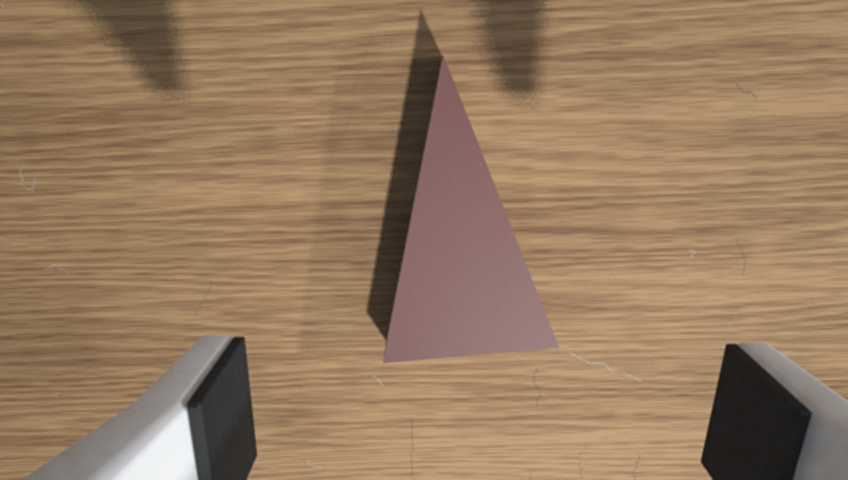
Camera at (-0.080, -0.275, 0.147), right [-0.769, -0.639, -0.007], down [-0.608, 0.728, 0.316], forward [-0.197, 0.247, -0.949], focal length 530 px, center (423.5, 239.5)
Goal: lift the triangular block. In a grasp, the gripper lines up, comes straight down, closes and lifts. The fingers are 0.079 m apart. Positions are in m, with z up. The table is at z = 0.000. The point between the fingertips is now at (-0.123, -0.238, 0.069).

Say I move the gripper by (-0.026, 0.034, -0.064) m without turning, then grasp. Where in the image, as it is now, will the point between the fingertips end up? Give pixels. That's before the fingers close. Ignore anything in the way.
(451, 392)

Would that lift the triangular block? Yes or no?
No

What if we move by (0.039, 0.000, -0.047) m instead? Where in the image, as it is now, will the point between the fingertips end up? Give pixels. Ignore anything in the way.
(341, 194)

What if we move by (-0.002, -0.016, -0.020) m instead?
(529, 294)

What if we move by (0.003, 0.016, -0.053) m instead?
(414, 317)
